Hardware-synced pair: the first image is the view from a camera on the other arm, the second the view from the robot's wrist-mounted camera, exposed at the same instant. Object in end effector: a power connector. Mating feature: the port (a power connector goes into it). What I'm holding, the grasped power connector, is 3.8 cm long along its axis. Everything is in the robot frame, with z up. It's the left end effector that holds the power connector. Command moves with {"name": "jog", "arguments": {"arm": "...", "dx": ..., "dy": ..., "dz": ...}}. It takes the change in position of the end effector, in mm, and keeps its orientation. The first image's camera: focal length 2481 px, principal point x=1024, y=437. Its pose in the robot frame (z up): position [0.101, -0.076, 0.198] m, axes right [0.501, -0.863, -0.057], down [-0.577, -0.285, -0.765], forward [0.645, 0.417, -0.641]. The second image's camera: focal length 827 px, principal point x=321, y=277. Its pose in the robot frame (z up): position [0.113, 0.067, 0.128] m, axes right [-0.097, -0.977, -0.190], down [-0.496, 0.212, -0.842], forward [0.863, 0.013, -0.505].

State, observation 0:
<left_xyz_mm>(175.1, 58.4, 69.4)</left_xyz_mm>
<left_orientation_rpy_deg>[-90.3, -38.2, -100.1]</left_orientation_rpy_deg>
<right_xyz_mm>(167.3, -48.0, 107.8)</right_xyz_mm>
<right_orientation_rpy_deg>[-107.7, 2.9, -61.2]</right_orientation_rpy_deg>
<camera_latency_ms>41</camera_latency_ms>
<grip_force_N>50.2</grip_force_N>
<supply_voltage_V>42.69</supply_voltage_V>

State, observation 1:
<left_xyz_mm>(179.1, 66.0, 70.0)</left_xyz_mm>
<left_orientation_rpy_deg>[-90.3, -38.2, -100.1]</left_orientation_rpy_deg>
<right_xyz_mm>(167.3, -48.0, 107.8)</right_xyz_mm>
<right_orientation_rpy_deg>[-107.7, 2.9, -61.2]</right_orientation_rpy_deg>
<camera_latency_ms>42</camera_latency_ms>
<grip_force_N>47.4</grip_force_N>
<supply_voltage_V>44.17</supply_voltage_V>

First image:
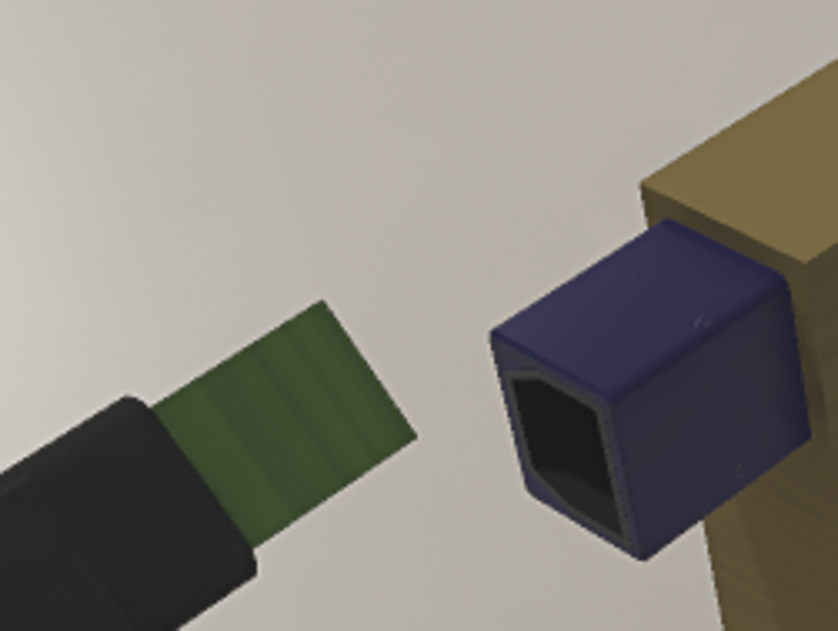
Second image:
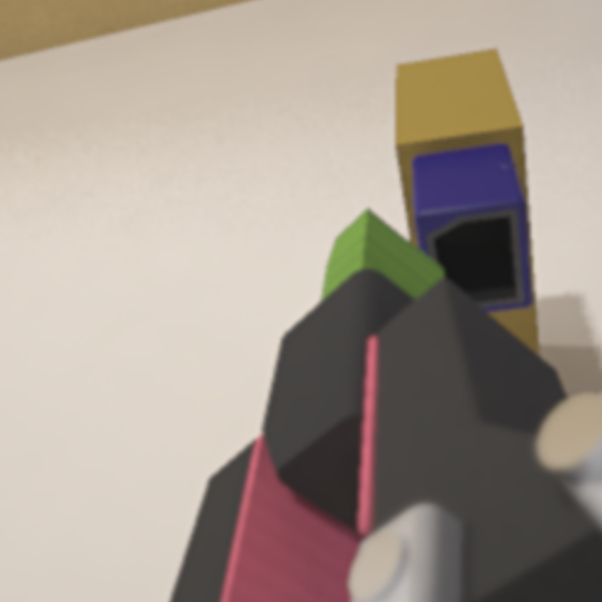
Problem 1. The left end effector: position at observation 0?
(175.1, 58.4, 69.4)
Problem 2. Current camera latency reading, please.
42 ms
